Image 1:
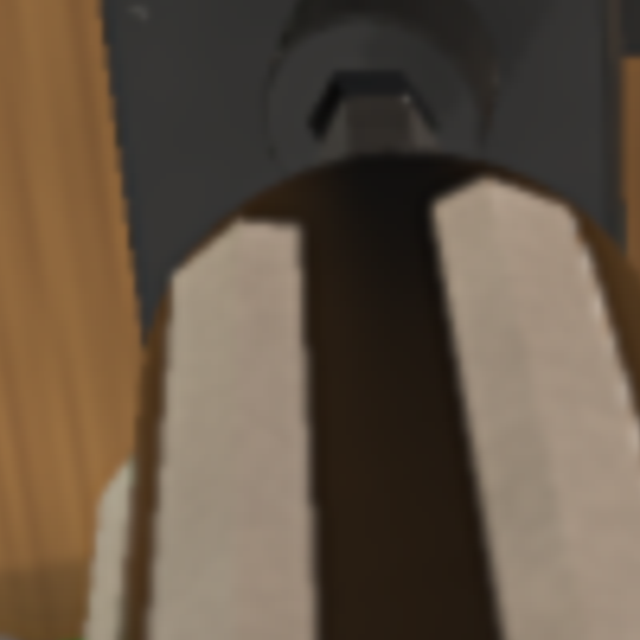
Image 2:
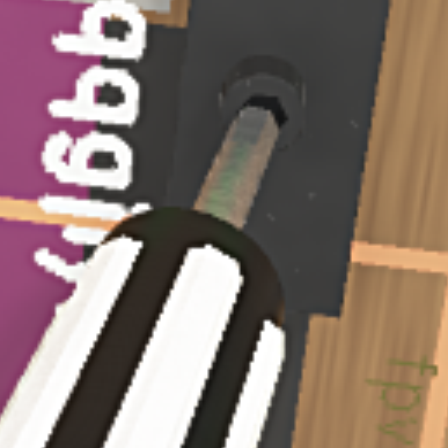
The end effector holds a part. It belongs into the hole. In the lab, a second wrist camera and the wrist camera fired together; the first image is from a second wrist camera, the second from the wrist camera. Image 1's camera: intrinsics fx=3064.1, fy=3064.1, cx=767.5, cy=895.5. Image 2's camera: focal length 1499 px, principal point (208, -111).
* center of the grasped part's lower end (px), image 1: (378, 147)
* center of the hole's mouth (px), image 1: (372, 124)
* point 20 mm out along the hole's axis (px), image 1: (321, 296)
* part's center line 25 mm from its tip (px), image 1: (398, 307)
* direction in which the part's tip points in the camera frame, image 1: [-0.14, -0.50, 0.86]
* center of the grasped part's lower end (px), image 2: (256, 124)
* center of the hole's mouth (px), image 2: (262, 116)
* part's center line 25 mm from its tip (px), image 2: (213, 226)
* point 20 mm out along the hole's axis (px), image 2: (258, 180)
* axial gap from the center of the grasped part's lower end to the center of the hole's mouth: 3.0 mm
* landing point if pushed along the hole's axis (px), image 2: (257, 115)
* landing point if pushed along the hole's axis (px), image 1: (385, 124)
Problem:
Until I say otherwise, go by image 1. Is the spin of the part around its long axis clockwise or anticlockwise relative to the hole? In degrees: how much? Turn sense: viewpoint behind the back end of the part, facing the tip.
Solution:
0 degrees
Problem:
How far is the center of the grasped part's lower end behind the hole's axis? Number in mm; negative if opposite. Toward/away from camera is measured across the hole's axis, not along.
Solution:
-0.2
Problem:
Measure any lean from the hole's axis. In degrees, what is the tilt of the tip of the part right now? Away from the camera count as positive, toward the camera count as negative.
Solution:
+10°
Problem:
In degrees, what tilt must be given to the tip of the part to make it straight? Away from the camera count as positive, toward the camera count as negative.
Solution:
-10°
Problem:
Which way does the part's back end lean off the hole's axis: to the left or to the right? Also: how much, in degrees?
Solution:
6 degrees right
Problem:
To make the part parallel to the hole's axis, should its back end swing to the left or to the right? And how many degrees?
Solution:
6 degrees left
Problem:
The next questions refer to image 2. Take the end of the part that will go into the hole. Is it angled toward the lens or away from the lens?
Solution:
Toward the lens
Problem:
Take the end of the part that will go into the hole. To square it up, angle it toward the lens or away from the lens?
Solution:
Away from the lens
